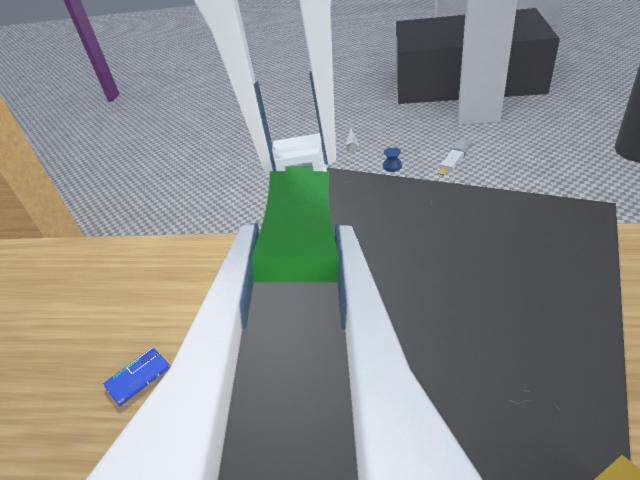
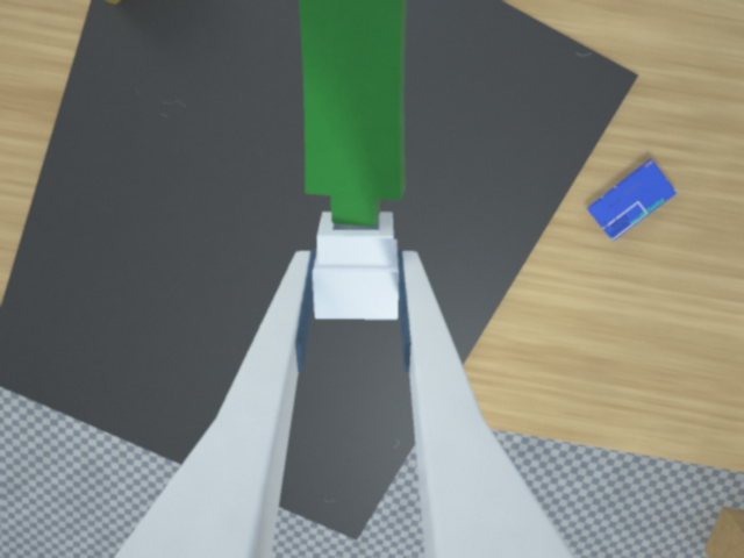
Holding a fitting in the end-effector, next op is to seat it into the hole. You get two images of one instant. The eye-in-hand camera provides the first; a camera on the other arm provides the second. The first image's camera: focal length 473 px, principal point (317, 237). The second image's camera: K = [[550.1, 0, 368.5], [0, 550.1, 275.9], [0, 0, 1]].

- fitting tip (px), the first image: (299, 173)
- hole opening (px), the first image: (299, 173)
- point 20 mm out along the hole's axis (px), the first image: (299, 190)
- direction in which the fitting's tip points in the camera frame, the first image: [-0.02, -0.47, 0.89]
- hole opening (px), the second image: (356, 223)
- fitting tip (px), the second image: (356, 219)
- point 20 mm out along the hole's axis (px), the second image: (355, 149)
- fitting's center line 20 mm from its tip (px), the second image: (355, 144)
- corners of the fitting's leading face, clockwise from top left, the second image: (339, 212), (379, 215), (374, 226), (332, 223)
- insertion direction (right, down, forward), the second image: [0.00, 0.86, 0.51]
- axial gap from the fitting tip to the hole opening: 1 mm
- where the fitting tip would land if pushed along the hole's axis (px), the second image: (356, 223)
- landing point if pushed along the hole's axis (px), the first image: (299, 173)

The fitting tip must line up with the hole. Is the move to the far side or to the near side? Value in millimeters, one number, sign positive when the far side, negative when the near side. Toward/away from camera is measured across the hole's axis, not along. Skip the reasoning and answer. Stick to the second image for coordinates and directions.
0

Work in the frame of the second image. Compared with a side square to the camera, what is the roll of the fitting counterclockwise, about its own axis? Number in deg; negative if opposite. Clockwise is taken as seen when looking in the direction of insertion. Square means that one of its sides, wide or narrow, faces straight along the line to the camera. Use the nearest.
-13

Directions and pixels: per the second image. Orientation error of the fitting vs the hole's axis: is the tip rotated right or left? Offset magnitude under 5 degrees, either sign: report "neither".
neither

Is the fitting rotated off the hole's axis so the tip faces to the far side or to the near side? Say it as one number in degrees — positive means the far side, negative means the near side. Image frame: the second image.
0

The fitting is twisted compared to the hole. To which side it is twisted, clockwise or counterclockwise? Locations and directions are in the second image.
Clockwise

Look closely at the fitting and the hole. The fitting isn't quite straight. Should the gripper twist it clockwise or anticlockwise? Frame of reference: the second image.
anticlockwise
